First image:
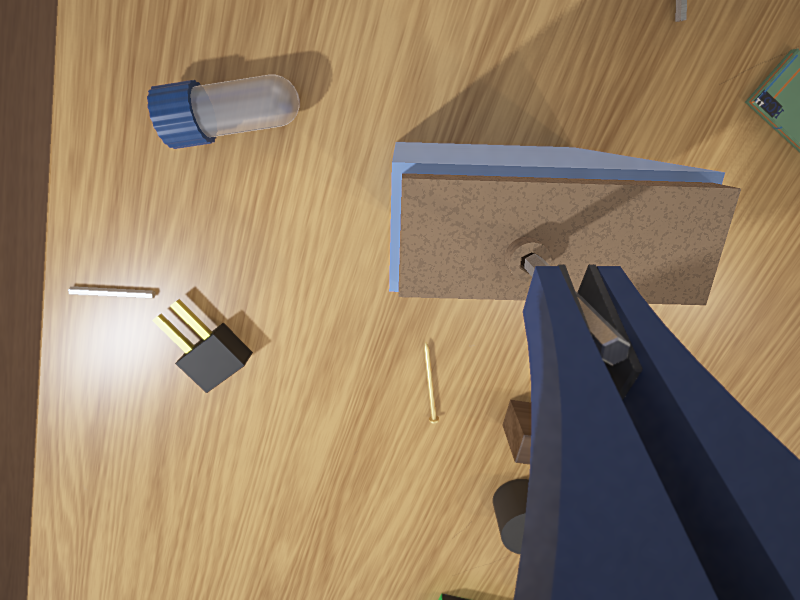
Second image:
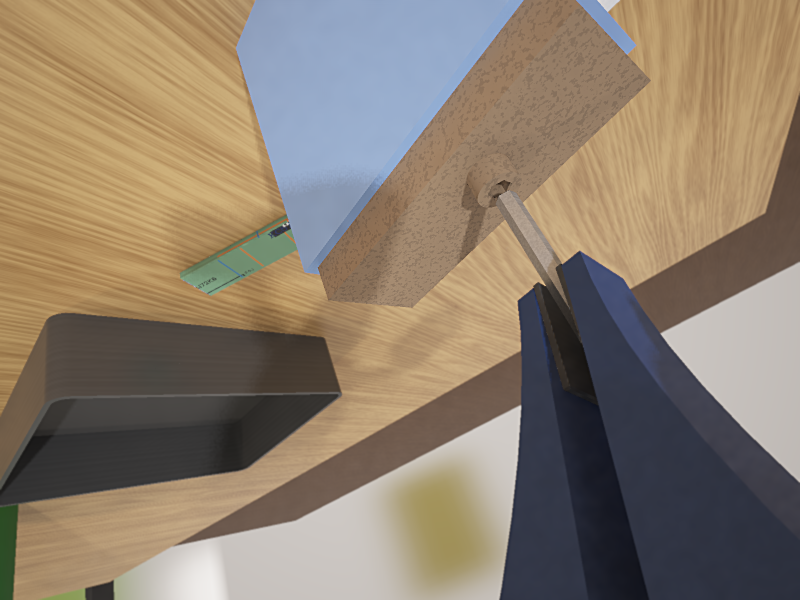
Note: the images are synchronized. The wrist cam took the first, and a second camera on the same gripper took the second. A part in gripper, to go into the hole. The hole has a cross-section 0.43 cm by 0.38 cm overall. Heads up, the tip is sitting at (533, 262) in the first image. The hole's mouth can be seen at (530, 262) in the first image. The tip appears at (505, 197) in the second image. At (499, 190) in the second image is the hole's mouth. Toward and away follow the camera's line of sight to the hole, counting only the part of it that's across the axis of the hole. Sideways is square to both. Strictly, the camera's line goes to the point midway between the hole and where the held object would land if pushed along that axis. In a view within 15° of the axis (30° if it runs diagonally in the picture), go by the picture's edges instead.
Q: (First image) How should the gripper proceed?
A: It's lined up and straight, so guide it straight in.
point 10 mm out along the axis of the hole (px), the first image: (545, 278)
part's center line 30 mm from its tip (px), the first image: (591, 325)
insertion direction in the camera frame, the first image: [0.00, -0.37, 0.93]
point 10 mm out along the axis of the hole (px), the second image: (526, 232)
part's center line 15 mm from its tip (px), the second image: (546, 263)
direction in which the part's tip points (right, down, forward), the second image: [-0.34, -0.81, 0.47]
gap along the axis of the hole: 2 mm
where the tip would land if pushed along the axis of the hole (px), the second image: (501, 191)
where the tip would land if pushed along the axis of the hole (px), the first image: (530, 260)

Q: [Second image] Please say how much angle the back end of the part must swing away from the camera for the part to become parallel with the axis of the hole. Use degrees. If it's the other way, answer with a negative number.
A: 0
